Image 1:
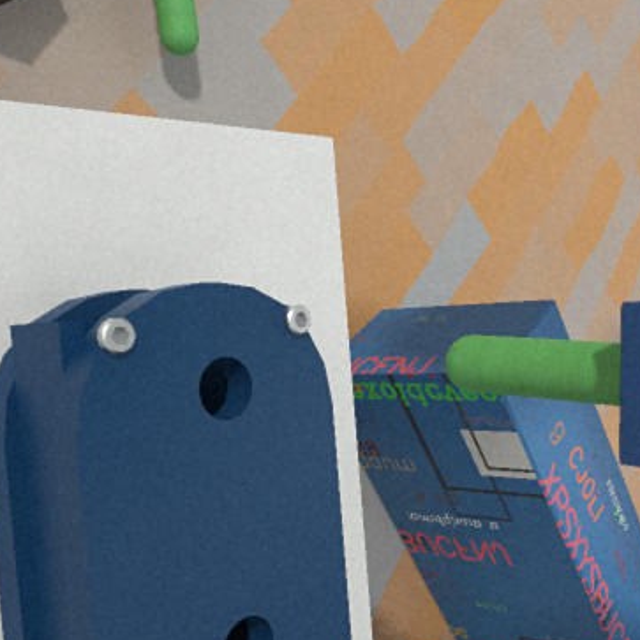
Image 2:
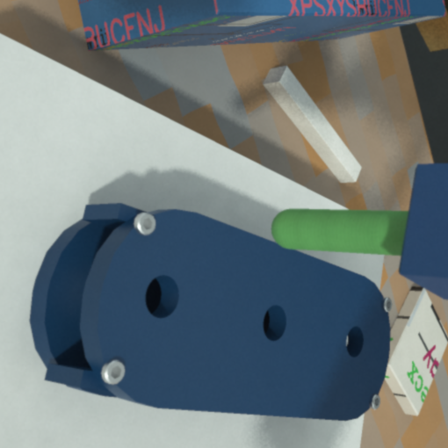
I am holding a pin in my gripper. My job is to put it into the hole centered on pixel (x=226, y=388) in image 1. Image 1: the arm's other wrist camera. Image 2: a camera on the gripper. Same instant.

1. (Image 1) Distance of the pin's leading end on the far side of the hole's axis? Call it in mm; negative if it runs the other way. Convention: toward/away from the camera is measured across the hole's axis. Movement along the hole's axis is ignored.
12.0

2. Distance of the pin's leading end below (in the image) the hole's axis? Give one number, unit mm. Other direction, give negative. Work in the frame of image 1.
-3.1

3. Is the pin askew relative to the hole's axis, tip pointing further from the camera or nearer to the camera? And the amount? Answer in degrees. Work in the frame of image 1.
1.2° further

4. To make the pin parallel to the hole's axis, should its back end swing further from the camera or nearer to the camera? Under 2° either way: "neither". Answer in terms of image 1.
neither

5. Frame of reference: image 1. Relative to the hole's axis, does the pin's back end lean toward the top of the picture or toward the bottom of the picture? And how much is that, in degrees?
3.9° down
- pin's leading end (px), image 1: (452, 361)
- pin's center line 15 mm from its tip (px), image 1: (557, 369)
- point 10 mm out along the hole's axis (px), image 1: (280, 388)
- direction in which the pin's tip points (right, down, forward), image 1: [-0.79, -0.04, 0.61]
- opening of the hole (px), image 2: (162, 296)
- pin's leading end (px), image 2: (275, 228)
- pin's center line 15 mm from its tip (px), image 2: (354, 231)
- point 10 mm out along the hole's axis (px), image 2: (200, 299)
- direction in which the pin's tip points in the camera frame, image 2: [-0.84, -0.02, 0.55]
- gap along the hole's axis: 26.1 mm
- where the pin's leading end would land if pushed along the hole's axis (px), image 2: (168, 229)
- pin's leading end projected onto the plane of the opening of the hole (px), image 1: (301, 363)

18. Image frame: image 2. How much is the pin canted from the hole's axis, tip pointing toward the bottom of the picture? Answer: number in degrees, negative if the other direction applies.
-2.3

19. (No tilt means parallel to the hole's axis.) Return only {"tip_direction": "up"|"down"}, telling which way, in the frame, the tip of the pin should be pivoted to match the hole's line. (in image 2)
{"tip_direction": "down"}
